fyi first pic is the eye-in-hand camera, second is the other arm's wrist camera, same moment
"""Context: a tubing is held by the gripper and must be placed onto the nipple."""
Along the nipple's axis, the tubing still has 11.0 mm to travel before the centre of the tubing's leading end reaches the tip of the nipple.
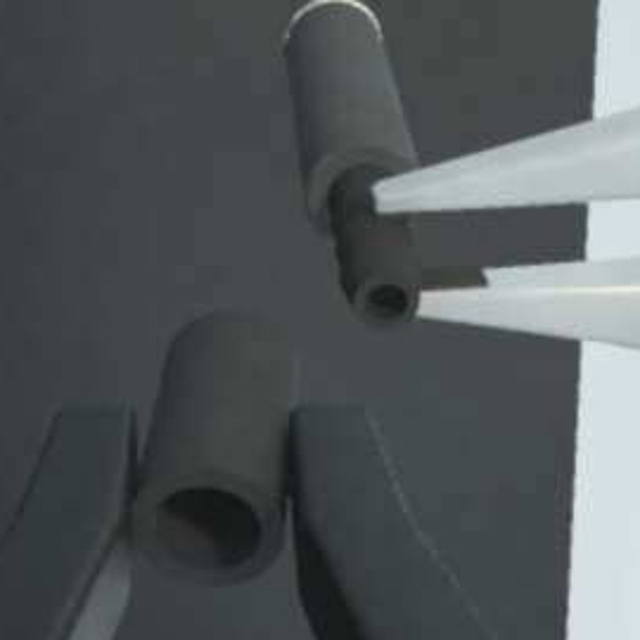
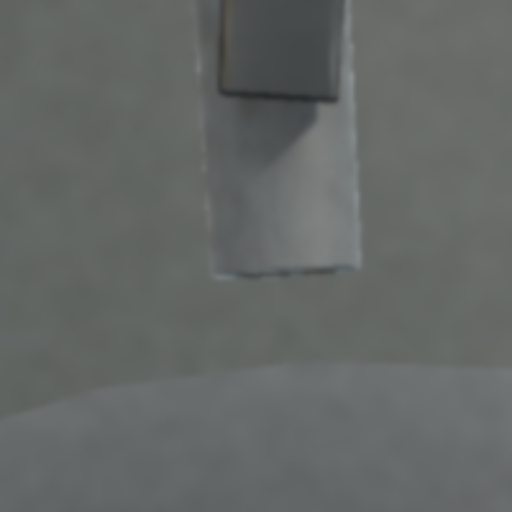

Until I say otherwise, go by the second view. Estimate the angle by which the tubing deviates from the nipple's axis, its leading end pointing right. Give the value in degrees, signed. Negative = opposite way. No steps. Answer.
0.4
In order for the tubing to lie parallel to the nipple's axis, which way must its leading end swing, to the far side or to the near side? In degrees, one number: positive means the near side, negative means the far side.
-5.6
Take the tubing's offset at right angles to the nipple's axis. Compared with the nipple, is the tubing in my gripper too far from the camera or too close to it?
It's too far from the camera.
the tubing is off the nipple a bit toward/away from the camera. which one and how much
away, 19 mm
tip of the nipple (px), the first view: (386,302)
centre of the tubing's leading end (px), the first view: (232,366)
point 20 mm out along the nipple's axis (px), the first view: (405,394)
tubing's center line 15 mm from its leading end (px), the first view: (220,442)
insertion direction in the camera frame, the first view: [0.00, -0.56, 0.83]
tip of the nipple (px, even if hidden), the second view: (310,406)
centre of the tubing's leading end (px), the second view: (286,273)
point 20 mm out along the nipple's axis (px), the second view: (300,182)
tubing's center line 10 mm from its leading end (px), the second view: (280,175)
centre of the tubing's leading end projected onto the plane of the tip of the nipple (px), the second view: (291,378)
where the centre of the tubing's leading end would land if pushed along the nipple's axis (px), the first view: (231,317)
